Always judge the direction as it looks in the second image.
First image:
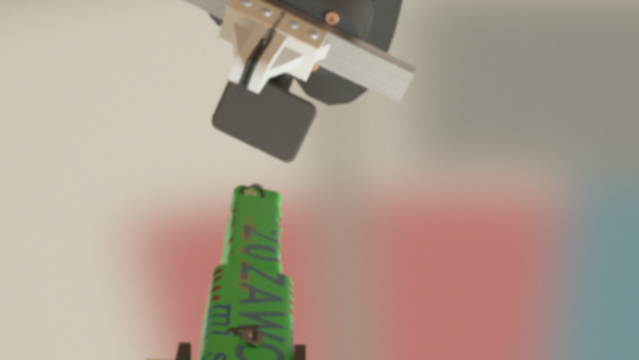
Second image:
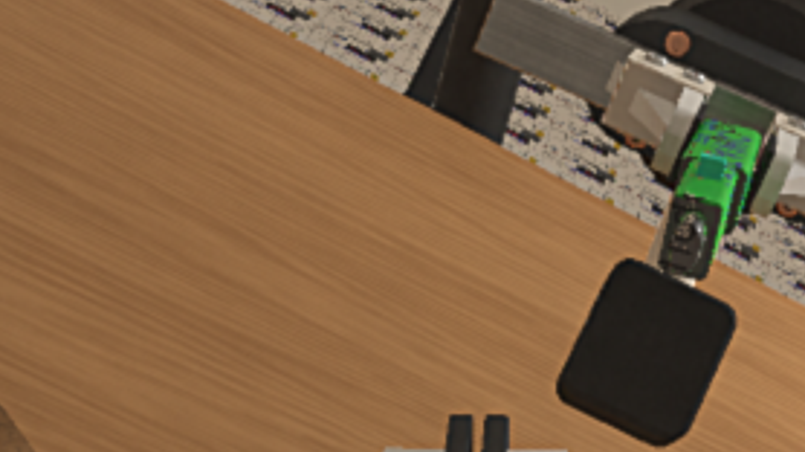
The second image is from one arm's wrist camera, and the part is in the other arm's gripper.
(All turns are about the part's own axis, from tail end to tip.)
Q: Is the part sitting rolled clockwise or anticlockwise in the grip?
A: Anticlockwise
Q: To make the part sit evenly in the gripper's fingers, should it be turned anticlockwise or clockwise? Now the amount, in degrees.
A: Clockwise, 11°
